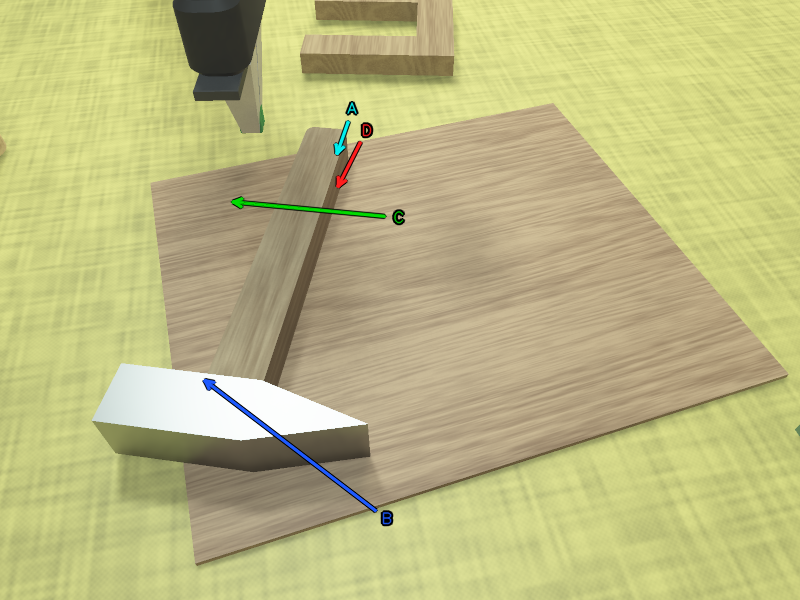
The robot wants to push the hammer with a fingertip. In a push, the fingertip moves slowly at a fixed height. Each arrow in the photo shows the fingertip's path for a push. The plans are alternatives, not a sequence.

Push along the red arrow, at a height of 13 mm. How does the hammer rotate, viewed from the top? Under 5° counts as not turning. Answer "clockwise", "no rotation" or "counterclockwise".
no rotation

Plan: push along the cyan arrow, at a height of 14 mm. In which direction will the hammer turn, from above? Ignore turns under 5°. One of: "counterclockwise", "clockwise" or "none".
none

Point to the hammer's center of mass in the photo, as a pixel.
[226, 399]
